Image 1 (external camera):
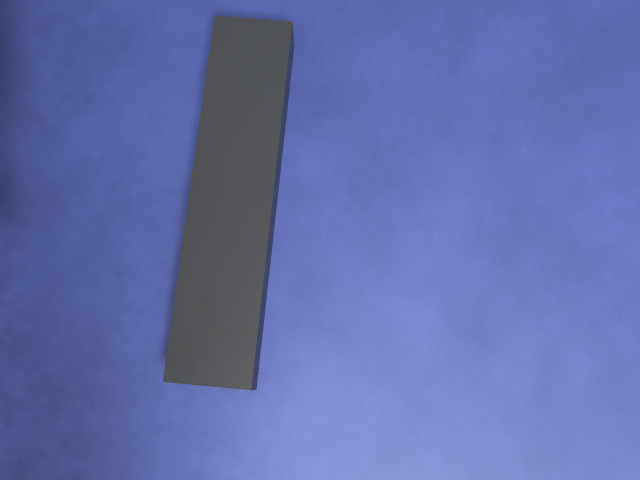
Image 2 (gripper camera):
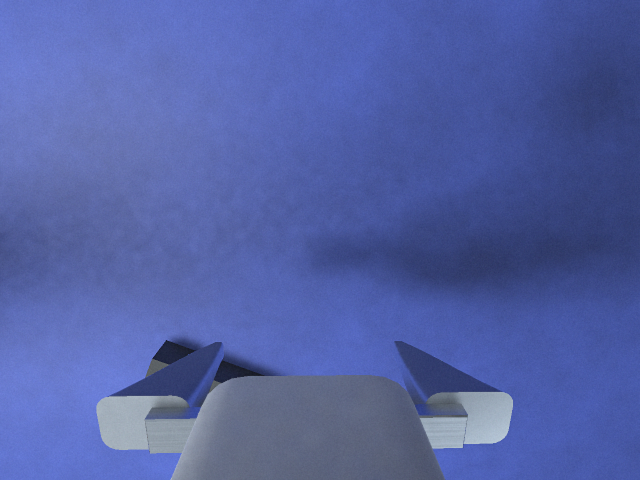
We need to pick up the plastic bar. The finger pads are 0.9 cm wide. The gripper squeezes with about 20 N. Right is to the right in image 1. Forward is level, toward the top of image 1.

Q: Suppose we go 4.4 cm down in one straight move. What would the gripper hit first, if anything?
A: Nothing
